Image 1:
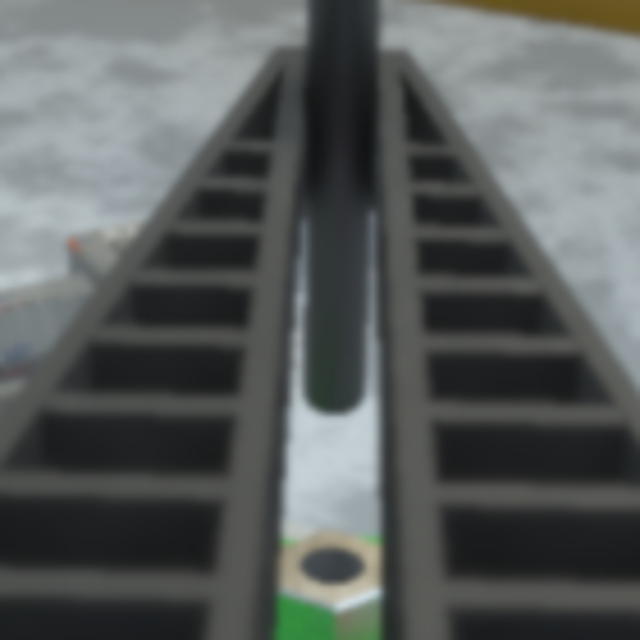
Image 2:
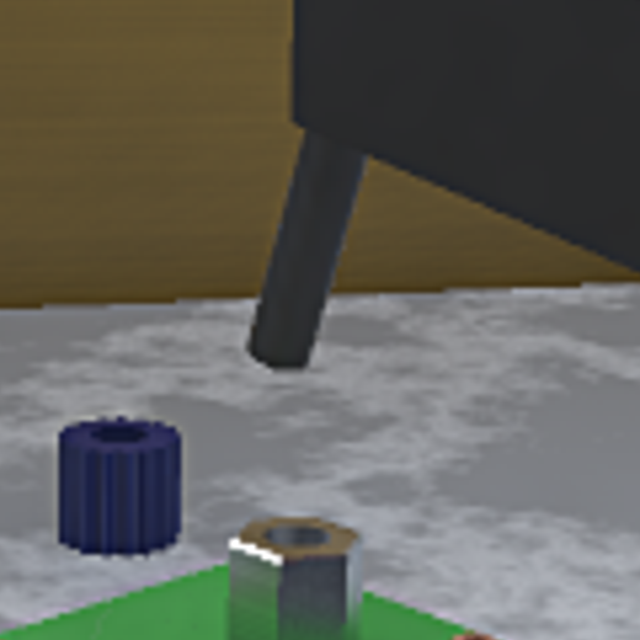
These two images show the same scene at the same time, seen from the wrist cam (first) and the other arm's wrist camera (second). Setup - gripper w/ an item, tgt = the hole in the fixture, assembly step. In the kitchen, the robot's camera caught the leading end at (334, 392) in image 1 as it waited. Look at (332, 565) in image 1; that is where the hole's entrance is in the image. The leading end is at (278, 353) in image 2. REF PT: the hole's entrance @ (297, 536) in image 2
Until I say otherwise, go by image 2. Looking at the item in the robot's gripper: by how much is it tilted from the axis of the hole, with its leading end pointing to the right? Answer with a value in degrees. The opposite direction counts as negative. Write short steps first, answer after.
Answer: Leading end at (278, 353)
20 mm back along its center line: (326, 179)
If it were straight, that would be at (284, 158)
The difference has a component of 42.7 px to the right
At about 10.15 px/mm, that's 42.7 / 10.15 = 4.2 mm
Its tail end leans asin(4.2 / 20) = 12° that way, so its leading end points to the left
Answer: -12
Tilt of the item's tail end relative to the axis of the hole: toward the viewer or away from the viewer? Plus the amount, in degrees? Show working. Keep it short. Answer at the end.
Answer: If it were straight, the item would be seen about 75° from end-on
It's seen about 61° from end-on
Its tail end leans 75 - 61 = 14° toward the viewer, so its leading end points away from the viewer
Answer: 14° toward
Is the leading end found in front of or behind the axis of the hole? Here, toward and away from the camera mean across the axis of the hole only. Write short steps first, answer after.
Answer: Image 2: leading end at (278, 353), hole at (297, 536)
Image 1: leading end at (334, 392), hole at (332, 565)
Let g be the gap along the axis, d the offset away from image 2's camera, and s the offset to the right in image 2
s ≈ -2.6 mm
In image 2 it looks 18.6 mm out along the axis: 0.94 g + 0.33 d = 18.6
In image 1 it looks -0.2 mm across the axis (right is positive): 0.66 d + 0.75 s = -0.2
Solving: g = 18.9 mm, d = 2.7 mm
Answer: Behind
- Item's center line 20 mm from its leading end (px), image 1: (337, 253)
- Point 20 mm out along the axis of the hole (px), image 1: (336, 399)
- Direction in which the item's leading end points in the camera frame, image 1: [-0.02, 0.78, 0.63]
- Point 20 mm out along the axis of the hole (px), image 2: (303, 349)
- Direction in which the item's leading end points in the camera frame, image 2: [-0.22, 0.77, 0.60]
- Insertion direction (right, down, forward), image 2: [-0.02, 0.92, 0.39]
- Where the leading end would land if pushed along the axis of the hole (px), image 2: (272, 527)
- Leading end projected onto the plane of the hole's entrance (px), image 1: (330, 545)
